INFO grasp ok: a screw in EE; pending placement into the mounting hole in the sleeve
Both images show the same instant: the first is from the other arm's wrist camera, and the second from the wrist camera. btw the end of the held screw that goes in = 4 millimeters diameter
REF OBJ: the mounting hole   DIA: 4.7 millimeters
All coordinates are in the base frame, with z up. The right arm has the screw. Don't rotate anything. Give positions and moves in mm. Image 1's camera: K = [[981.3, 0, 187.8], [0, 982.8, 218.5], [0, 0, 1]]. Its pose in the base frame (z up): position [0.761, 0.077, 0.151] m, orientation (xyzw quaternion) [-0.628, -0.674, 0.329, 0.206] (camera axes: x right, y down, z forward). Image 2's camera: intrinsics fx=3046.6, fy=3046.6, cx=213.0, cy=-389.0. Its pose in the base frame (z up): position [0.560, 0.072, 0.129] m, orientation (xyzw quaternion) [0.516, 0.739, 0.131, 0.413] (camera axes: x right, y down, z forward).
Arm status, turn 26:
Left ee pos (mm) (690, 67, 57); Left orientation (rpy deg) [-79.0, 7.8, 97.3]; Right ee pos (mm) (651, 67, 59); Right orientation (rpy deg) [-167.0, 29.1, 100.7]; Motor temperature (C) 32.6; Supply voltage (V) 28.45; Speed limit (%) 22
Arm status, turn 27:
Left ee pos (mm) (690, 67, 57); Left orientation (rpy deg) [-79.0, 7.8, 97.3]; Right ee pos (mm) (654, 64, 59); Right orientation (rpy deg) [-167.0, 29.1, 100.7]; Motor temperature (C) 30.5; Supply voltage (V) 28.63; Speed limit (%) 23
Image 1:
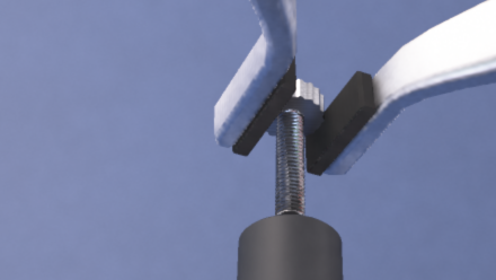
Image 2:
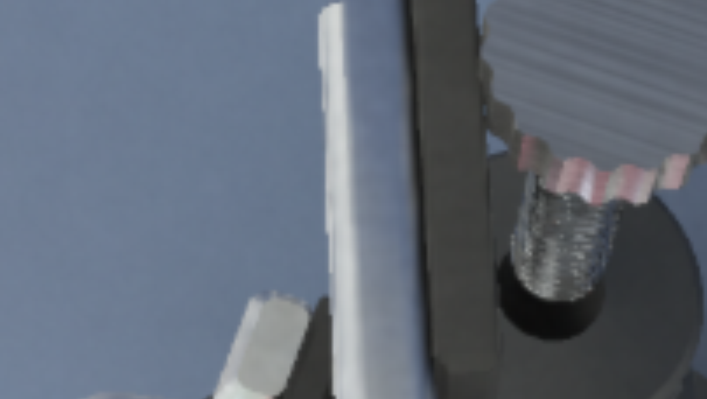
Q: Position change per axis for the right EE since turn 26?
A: (3, -3, 0)

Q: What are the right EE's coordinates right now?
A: (654, 64, 59)
